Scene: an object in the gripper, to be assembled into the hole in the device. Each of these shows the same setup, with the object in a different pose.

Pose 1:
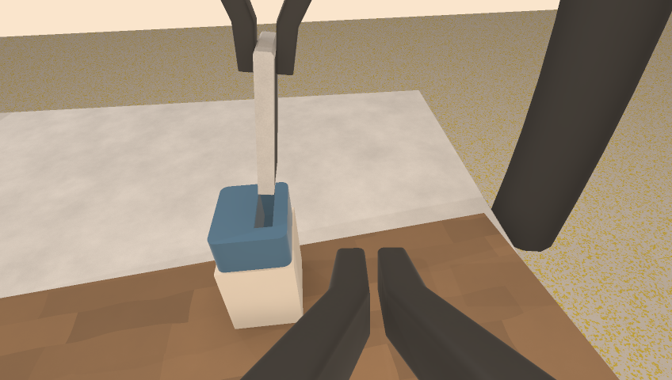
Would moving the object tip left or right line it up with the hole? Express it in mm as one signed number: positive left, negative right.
6.6
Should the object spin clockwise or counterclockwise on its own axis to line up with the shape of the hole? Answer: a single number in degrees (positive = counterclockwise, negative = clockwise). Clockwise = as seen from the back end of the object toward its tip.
1

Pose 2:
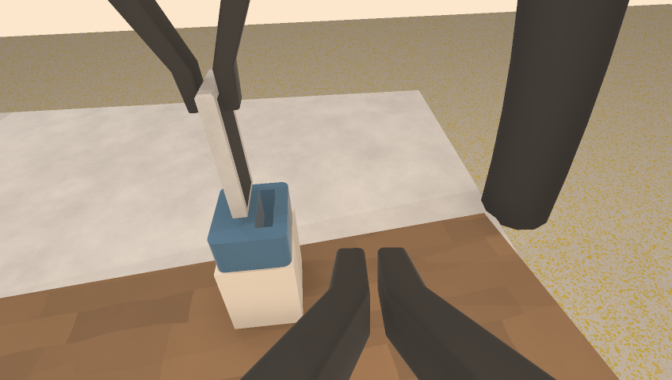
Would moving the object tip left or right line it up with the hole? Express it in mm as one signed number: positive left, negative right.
-14.8
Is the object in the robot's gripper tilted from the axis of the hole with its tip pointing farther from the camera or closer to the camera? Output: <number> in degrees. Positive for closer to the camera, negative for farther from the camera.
-1
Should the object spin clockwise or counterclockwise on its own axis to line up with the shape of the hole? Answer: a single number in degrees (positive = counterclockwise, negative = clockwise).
0
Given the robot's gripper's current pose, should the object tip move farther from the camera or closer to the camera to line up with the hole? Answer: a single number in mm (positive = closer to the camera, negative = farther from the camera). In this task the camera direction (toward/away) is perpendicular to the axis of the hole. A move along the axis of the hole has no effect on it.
9.2

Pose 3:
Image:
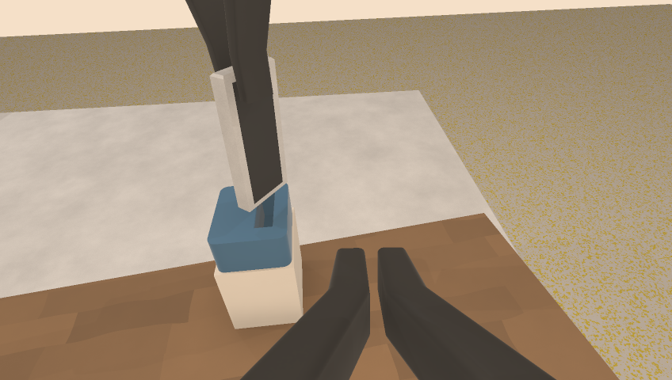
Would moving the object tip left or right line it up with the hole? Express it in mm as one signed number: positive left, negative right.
1.0
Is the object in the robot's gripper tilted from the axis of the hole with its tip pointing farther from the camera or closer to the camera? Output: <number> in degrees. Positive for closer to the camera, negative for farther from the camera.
1
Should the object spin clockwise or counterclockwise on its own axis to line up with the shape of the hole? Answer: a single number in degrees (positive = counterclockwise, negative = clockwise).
37
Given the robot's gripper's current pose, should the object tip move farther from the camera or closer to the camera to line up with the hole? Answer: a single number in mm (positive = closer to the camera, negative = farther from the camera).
-3.6

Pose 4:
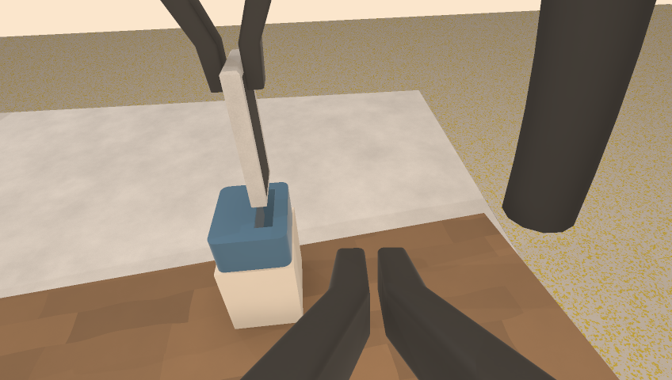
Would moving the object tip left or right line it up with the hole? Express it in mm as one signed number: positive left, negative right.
0.0
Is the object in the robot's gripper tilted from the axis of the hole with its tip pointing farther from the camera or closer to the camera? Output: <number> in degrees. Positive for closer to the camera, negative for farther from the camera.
0
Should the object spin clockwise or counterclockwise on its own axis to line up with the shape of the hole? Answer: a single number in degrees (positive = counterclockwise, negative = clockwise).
0
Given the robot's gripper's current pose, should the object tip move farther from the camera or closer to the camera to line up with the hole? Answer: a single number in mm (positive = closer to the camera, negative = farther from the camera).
0.0

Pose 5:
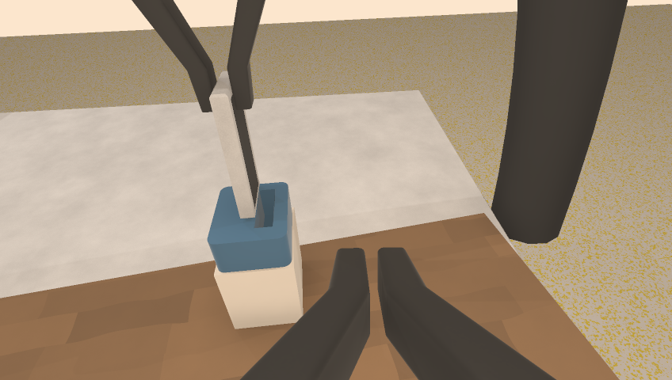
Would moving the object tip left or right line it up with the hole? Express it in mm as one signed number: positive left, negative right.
-9.8
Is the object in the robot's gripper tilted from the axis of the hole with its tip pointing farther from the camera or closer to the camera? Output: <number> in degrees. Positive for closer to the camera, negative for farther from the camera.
1
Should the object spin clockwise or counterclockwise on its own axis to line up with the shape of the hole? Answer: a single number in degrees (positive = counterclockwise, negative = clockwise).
0
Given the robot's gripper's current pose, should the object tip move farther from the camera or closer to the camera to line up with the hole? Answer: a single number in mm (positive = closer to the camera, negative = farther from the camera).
9.3

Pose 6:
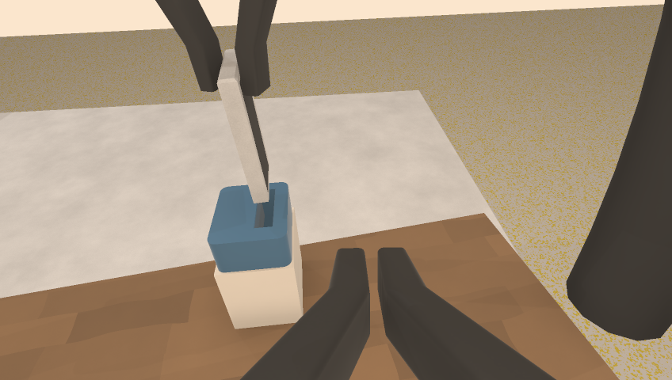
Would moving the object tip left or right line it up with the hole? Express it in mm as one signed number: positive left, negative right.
1.3
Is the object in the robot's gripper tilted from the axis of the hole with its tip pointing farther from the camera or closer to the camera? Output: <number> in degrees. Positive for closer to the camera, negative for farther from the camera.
-6
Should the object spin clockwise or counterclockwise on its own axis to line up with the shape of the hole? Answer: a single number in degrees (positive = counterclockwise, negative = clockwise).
-2
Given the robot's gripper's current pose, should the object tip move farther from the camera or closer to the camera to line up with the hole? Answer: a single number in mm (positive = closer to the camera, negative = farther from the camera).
7.9
